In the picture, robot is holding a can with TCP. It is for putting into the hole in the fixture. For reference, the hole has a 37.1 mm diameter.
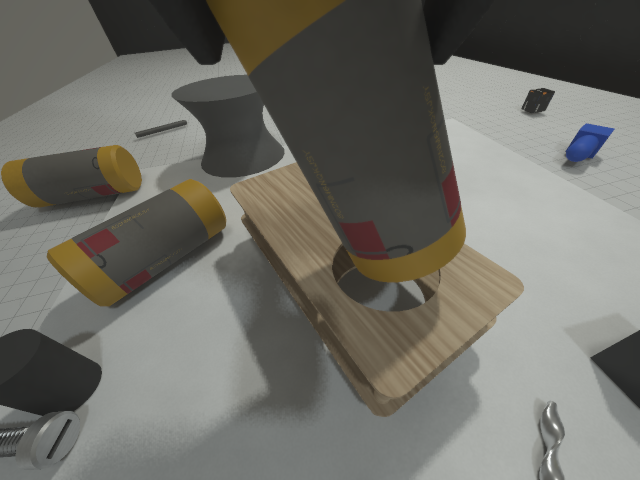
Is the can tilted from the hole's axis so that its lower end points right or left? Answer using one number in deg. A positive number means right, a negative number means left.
25
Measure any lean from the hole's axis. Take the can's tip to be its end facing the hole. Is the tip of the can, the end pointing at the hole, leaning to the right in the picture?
Yes
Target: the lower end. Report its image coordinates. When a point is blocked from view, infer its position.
(405, 244)
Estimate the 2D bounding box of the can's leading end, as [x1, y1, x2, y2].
[360, 214, 459, 281]
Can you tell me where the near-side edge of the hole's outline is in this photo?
(373, 309)
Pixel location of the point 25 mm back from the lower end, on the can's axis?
(379, 177)
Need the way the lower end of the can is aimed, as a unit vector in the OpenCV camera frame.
[0.45, 0.72, 0.53]
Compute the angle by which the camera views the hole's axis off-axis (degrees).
42
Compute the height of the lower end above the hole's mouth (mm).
10.3
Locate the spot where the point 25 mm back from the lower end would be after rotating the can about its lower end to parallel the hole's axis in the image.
(423, 173)
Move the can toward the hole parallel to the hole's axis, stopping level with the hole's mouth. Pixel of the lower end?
(400, 265)
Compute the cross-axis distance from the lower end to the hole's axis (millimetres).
5.4
